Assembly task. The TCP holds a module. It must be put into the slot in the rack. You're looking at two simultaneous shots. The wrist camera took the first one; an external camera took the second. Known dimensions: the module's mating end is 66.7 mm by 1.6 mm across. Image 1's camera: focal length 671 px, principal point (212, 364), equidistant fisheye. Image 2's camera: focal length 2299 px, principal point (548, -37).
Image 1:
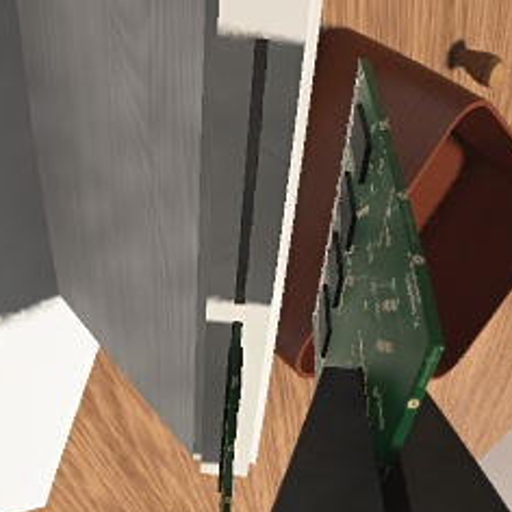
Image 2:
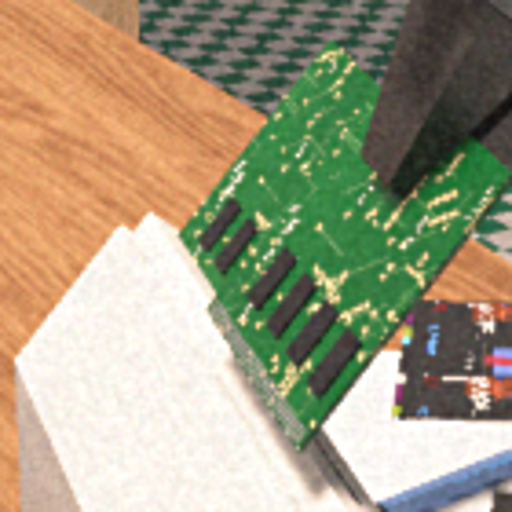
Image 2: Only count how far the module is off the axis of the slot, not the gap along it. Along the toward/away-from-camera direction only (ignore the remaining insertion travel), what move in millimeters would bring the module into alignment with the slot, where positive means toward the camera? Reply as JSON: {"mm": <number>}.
{"mm": -8.9}

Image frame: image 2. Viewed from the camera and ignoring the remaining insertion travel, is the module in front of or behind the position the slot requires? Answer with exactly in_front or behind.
in_front

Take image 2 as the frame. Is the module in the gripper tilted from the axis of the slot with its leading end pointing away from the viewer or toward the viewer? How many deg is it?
0°

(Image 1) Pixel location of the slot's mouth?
(249, 189)

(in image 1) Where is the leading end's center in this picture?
(337, 205)

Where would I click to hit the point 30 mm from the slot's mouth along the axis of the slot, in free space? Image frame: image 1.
(245, 288)

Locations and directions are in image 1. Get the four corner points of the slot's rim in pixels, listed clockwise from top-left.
(254, 40), (268, 41), (244, 303), (234, 303)

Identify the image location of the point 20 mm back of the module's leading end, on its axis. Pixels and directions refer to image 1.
(345, 270)

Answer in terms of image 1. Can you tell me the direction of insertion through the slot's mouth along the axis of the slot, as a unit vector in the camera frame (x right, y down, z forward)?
[0.07, -0.76, 0.64]

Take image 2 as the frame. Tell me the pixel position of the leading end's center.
(250, 377)

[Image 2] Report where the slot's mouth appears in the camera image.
(307, 428)

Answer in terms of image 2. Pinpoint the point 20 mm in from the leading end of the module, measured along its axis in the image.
(309, 301)

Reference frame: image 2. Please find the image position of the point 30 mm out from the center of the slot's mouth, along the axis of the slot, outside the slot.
(394, 316)

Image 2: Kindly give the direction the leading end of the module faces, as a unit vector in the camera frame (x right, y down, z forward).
[-0.61, 0.79, -0.03]

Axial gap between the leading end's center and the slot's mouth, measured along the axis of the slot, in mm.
2.5 mm

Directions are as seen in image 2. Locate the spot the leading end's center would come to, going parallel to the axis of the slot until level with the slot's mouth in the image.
(242, 387)

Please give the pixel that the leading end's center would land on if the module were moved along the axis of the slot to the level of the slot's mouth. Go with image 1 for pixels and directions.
(337, 198)

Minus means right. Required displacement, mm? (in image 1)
18.1 mm

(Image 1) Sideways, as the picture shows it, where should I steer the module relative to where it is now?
Further left
